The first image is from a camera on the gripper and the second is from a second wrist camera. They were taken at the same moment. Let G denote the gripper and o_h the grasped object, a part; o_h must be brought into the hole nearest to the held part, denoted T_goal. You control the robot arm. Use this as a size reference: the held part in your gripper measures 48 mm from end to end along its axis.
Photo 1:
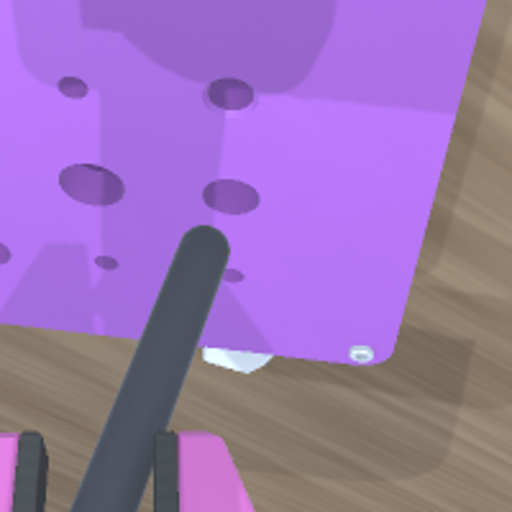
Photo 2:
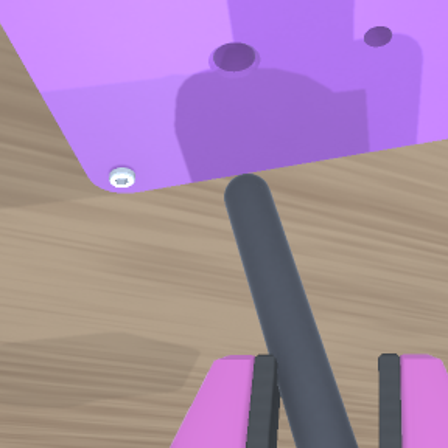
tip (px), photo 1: (211, 231)
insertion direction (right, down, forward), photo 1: [0.18, -0.74, 0.65]
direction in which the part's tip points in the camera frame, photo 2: [-0.33, -0.68, 0.65]
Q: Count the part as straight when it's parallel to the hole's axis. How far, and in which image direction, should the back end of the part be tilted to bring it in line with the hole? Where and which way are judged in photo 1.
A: 11° to the right
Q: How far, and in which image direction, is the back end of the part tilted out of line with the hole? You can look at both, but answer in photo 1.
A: 11° to the left
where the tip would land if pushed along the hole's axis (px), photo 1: (230, 98)
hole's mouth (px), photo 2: (234, 60)
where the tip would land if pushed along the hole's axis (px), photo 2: (234, 60)
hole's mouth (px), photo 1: (230, 98)
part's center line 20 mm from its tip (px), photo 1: (154, 378)
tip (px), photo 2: (242, 179)
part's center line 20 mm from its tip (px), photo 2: (283, 309)
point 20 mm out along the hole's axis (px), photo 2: (241, 166)
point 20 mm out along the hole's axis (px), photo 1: (213, 217)
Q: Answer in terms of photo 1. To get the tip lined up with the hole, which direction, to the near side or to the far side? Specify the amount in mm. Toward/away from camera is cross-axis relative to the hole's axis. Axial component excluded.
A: 0.0 mm
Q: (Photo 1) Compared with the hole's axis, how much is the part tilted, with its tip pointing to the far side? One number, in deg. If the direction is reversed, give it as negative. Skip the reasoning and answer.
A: -1
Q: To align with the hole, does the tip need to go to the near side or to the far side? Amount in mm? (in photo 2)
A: 0.0 mm
